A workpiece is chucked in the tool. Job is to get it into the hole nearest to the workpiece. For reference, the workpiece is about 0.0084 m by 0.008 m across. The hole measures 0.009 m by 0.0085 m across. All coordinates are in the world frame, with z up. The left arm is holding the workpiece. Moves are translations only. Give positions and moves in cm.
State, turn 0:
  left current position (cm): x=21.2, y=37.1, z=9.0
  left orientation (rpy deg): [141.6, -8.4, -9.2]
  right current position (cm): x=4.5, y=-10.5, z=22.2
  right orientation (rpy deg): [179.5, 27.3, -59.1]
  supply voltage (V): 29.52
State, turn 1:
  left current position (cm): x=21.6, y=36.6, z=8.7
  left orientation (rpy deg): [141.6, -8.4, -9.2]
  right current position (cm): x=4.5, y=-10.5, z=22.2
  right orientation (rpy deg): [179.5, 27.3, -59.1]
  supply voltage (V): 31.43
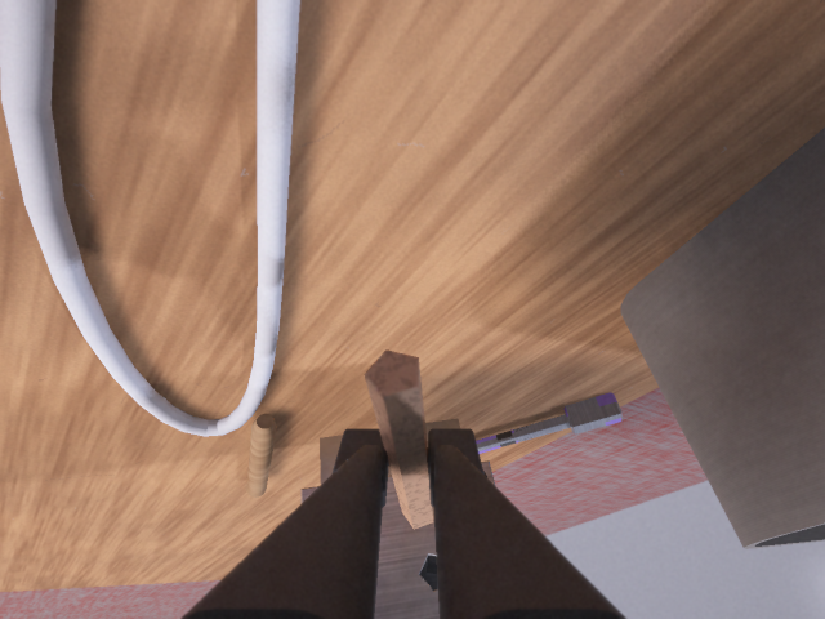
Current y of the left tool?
36.6 cm
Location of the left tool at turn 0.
x=21.2, y=37.1, z=9.0
